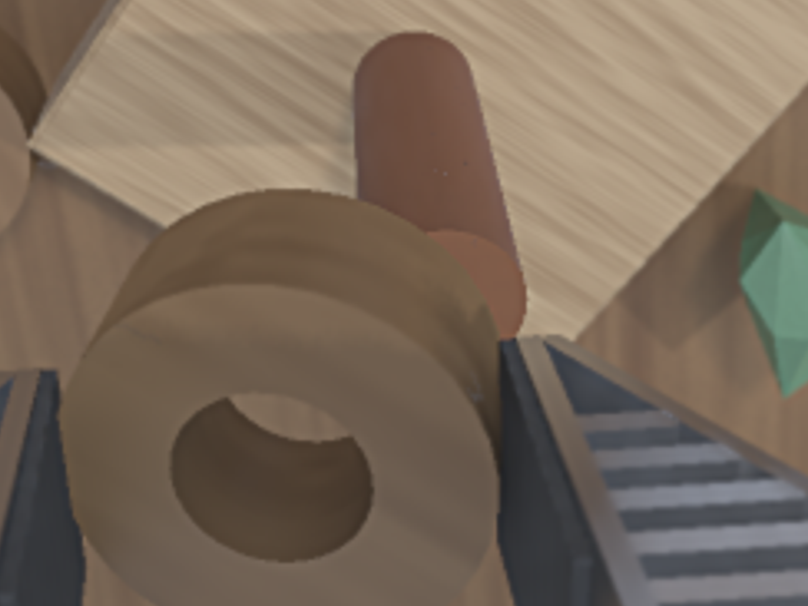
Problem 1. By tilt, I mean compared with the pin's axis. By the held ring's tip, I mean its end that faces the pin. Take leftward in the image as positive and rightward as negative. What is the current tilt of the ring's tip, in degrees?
-8°

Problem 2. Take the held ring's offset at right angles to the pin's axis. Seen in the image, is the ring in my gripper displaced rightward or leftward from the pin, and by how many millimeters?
Leftward, 10 mm

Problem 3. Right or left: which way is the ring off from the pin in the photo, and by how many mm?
Left, 10 mm

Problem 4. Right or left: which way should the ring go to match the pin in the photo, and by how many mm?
Right, 10 mm
